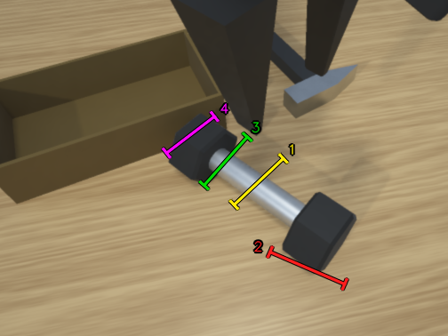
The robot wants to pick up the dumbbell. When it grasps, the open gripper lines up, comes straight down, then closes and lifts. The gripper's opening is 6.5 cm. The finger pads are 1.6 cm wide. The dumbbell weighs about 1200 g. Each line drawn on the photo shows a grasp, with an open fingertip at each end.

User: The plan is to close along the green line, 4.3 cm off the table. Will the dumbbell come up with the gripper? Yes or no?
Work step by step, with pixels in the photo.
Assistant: Open fingertips: (204, 185) and (247, 136)
Way in: clear.
Between the pads: nothing. They close 0.2 cm short of it.
Answer: No
